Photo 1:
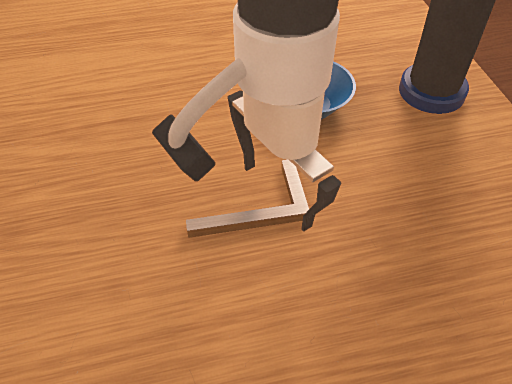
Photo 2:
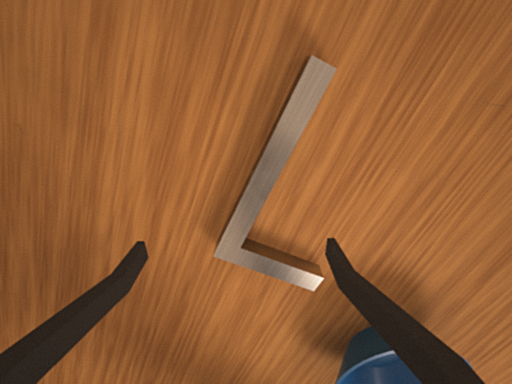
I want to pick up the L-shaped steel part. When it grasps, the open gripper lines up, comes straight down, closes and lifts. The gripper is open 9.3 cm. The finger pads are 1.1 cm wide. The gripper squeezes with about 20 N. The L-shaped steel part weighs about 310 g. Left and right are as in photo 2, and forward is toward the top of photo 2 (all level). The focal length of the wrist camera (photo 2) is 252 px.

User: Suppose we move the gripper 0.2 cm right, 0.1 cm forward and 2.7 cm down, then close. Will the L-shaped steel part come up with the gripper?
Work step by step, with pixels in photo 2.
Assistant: Open fingertips: (166, 220) and (318, 217)
Their height above the table: 1.9 cm
Way in: clear.
Between the pads: nothing. They close 0.5 cm short of it.
Answer: No

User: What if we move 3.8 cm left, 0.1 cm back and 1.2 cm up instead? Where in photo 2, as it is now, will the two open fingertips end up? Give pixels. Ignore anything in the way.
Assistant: (57, 268) and (253, 264)

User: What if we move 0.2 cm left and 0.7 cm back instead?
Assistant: (145, 260) and (320, 257)

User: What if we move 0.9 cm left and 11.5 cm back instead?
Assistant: (164, 378) and (294, 375)

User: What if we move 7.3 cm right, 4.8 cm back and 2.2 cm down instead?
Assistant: (279, 285) and (415, 283)

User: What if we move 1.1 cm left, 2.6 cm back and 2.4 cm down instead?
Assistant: (151, 258) and (295, 256)

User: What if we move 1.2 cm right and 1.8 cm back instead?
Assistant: (174, 275) and (343, 272)

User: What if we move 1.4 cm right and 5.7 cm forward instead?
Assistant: (154, 142) and (374, 138)
